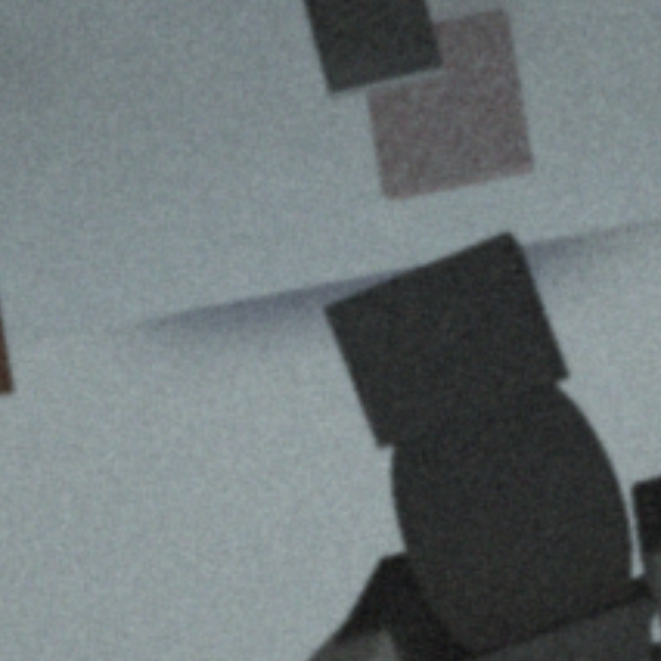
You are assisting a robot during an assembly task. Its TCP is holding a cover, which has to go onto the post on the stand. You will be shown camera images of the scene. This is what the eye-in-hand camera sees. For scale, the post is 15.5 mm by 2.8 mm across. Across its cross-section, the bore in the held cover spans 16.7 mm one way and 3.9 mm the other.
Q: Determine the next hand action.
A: Swing the cover's tail end 6° left, pivoting on its leading end. Turn it 13° clockwise, as seen from its tail end. Move the cover 2 mm right and 6 mm away from the camera. Then guide it straight on.
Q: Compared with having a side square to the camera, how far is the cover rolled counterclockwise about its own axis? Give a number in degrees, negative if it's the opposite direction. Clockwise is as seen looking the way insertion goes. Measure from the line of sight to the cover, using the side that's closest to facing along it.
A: 8
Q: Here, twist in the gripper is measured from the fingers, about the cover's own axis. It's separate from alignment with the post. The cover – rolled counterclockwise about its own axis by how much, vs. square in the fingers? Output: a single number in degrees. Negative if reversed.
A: 0
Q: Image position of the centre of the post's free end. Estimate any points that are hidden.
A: [386, 84]
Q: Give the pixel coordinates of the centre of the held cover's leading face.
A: [423, 274]
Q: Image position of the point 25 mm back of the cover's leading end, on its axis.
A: [494, 457]
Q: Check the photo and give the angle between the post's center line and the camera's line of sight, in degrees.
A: 71
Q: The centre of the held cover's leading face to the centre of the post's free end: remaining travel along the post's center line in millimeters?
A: 26 mm
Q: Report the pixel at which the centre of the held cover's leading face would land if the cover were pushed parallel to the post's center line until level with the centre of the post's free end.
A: [368, 72]
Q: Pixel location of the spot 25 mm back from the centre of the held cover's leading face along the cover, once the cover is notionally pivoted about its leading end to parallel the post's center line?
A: [475, 463]
